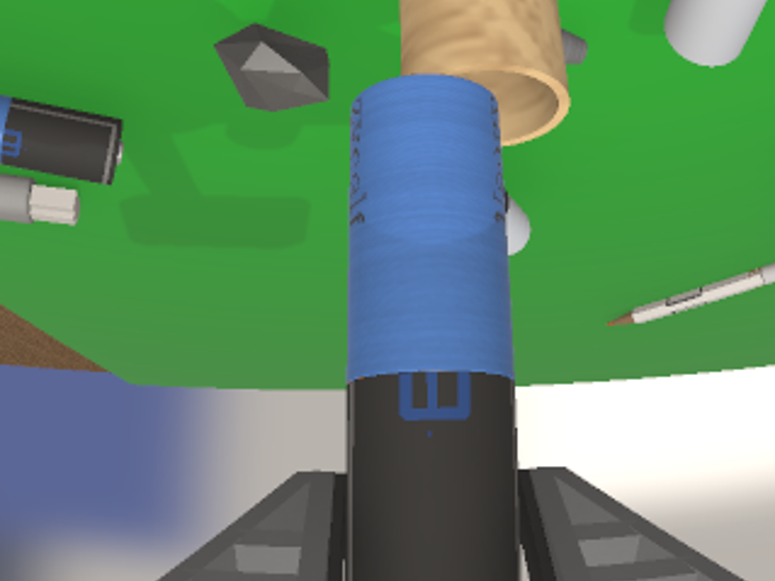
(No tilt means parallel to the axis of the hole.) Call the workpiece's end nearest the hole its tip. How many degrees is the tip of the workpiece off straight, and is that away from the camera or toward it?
1.7°, toward the camera
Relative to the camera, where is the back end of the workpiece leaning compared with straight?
Away from the camera
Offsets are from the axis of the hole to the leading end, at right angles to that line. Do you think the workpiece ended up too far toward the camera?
Yes
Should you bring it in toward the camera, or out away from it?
Out away from it
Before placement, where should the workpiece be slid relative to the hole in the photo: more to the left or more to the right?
It should be slid more to the right.
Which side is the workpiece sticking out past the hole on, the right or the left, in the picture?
left
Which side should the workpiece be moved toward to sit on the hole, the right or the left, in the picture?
right
